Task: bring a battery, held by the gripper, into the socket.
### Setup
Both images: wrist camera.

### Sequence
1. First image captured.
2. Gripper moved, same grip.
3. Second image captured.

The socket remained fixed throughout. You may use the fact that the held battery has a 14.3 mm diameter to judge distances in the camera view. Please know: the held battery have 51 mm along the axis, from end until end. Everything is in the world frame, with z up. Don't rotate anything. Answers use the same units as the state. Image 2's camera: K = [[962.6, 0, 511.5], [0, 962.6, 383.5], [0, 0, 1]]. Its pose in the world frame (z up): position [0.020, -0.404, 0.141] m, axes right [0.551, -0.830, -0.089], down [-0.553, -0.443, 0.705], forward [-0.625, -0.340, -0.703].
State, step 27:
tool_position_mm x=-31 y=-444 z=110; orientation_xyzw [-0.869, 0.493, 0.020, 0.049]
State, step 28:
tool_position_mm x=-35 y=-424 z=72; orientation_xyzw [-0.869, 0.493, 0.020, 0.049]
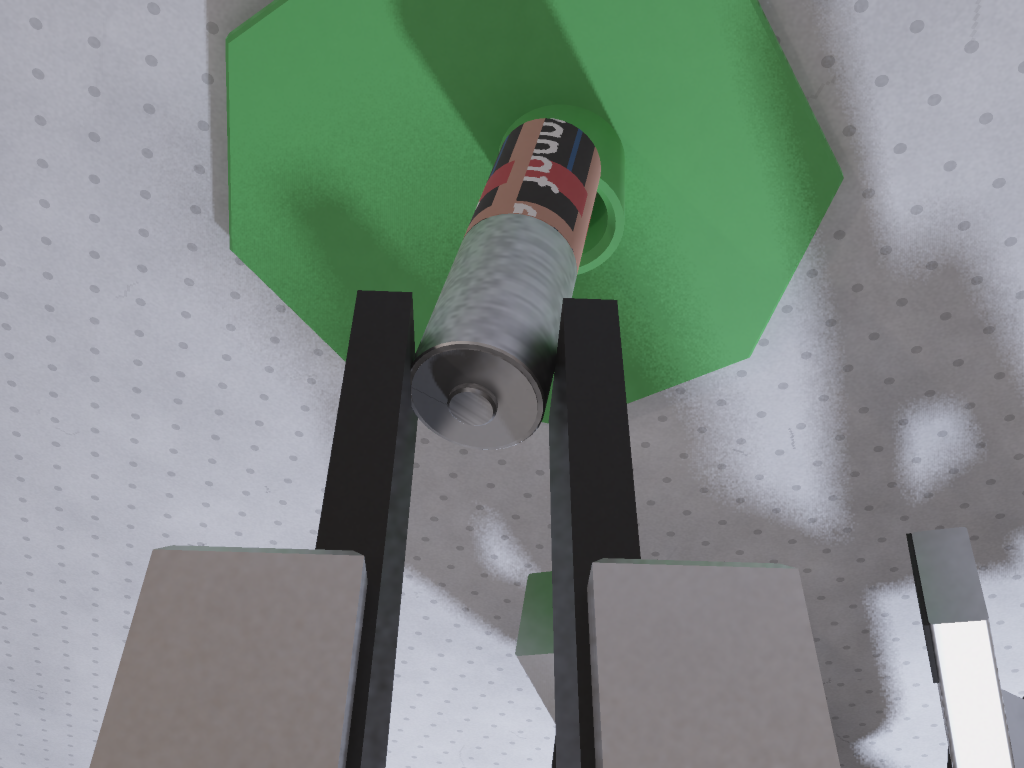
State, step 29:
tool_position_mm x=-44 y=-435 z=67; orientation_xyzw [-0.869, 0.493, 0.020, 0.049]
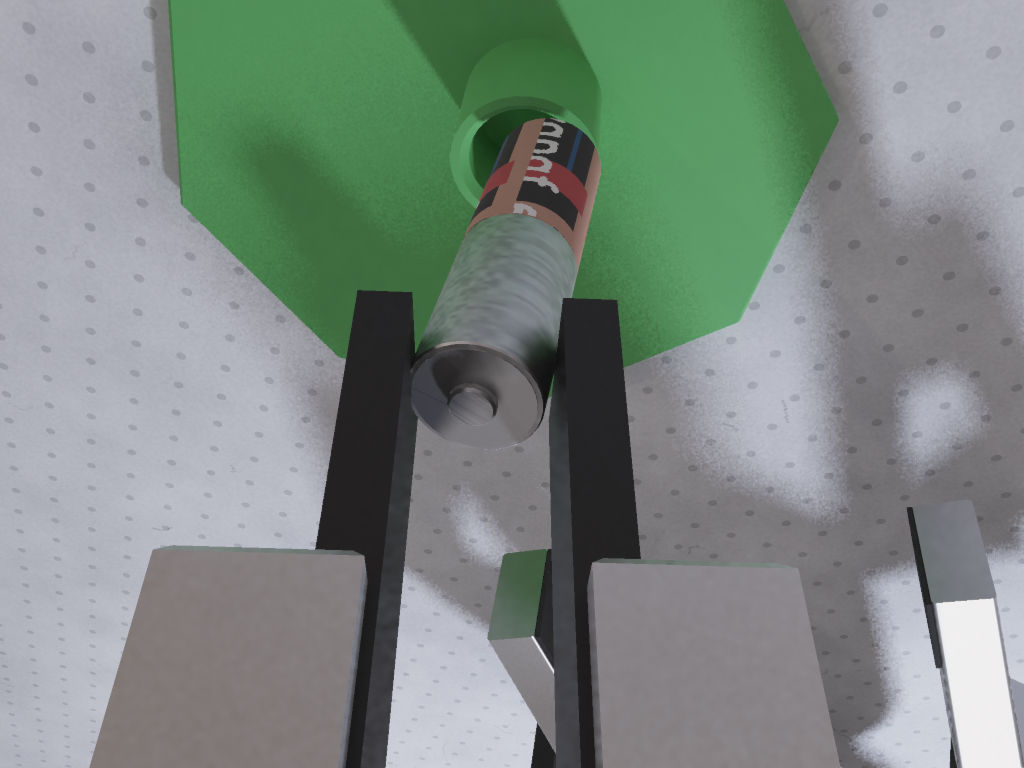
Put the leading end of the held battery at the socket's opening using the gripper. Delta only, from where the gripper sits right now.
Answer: x=-5 y=2 z=-4
